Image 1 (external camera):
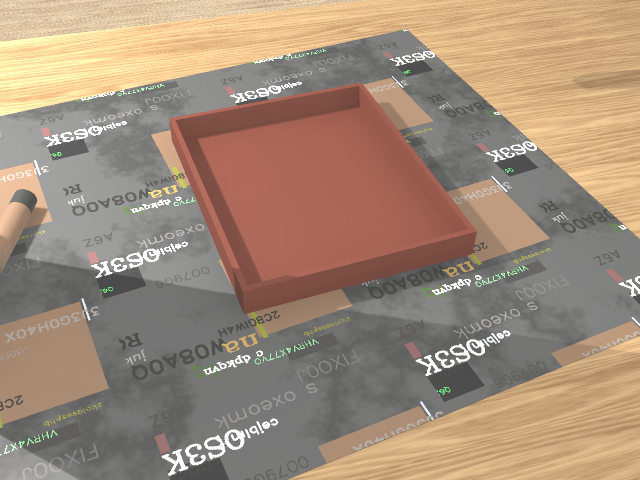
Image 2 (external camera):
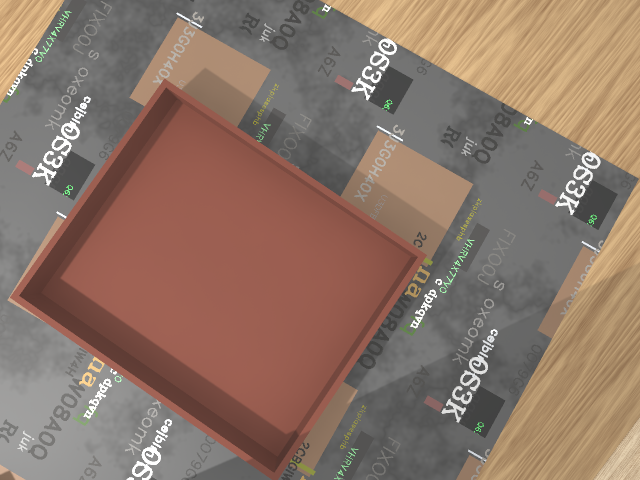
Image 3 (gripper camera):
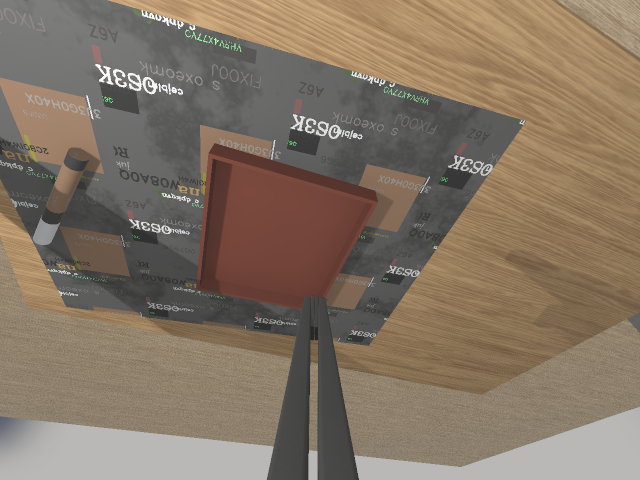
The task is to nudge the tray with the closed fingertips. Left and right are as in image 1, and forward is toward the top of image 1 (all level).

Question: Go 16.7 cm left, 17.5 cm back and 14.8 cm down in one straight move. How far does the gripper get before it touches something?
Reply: All the way
